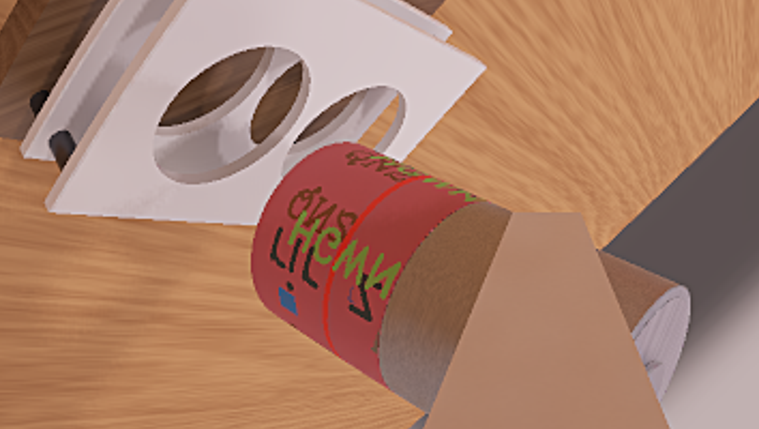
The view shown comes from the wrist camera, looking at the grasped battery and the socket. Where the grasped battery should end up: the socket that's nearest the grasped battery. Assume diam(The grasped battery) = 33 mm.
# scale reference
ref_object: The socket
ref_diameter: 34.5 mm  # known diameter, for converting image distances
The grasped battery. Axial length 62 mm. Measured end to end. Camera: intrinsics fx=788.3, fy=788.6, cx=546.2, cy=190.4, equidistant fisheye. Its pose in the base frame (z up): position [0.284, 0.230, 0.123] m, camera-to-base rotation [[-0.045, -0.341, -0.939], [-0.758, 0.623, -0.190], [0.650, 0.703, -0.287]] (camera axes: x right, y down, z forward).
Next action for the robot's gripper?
Tilt the grasped battery's back end 18° left and 17° away from the camera, pivoting on its tip. Move the grasped battery 1.1 mm left. Then push it straight in.
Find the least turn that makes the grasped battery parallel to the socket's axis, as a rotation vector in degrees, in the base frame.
[-20, -15, 0]
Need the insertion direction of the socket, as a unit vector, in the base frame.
[0.00, 0.00, -1.00]
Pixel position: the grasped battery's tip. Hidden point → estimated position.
(323, 232)
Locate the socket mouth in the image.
(234, 118)
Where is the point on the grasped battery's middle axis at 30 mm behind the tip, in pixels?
(458, 305)
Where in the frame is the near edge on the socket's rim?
(201, 71)
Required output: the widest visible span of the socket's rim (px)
181 px
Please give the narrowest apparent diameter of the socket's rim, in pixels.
104 px
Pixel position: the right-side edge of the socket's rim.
(307, 65)
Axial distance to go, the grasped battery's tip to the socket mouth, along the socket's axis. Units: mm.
30.0 mm
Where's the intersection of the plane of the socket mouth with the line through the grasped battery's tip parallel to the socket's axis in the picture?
(239, 116)
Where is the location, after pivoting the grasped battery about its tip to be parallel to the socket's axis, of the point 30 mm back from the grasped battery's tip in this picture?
(429, 367)
